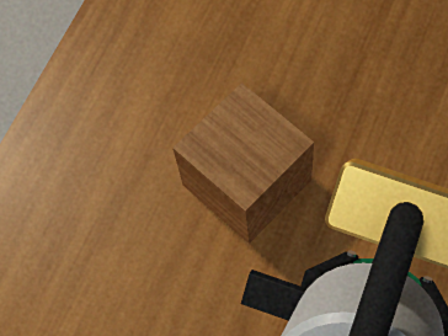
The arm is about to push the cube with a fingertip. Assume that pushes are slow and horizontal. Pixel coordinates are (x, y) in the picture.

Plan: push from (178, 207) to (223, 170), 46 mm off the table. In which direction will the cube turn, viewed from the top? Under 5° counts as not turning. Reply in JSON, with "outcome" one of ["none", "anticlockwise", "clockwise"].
{"outcome": "none"}
